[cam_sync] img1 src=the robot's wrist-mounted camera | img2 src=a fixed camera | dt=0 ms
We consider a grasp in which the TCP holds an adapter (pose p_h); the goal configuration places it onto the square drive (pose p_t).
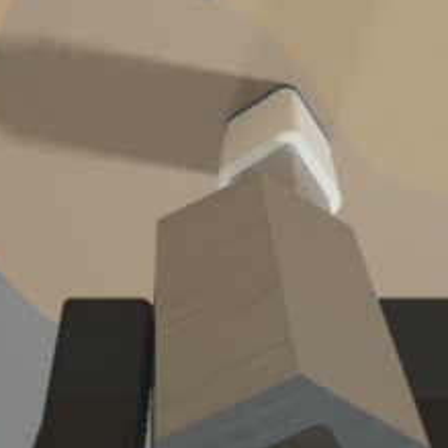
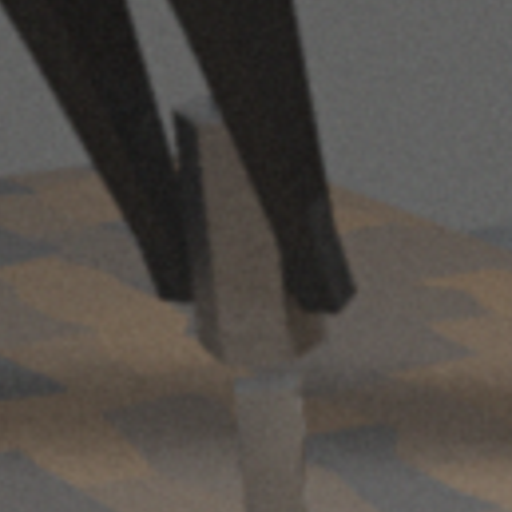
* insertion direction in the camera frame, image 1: [0.01, -0.24, 0.97]
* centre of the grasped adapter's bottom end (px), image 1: [251, 274]
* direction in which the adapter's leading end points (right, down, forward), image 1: [-0.07, -0.36, 0.93]
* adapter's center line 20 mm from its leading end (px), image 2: [254, 249]
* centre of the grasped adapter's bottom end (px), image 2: [263, 344]
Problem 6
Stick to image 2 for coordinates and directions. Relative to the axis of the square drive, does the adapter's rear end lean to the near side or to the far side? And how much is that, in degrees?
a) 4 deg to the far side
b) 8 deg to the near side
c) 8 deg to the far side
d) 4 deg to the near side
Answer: b
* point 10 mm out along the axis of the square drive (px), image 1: [283, 331]
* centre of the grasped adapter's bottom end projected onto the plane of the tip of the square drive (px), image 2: [266, 374]
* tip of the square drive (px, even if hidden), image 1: [282, 304]
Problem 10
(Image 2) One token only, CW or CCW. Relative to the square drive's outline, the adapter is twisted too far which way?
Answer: CW
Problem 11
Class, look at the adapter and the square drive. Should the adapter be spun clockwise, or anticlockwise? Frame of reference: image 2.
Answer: anticlockwise
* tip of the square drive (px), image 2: [266, 382]
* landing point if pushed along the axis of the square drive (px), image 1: [251, 260]
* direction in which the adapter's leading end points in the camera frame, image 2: [0.05, 0.88, 0.47]
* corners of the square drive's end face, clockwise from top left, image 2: [235, 377], [298, 372], [298, 388], [233, 393]
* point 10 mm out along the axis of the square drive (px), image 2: [261, 333]
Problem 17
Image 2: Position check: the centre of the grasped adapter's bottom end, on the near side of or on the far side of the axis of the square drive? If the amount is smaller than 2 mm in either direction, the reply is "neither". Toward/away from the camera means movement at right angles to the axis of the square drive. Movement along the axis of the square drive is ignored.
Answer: far side
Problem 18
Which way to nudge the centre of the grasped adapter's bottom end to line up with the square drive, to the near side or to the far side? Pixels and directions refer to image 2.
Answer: near side
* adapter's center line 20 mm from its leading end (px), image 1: [263, 353]
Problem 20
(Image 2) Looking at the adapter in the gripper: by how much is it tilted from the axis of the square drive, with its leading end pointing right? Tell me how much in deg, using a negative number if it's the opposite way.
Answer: 1
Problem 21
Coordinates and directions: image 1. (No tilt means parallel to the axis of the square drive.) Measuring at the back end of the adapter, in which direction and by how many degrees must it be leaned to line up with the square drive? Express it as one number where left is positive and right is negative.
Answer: +4°
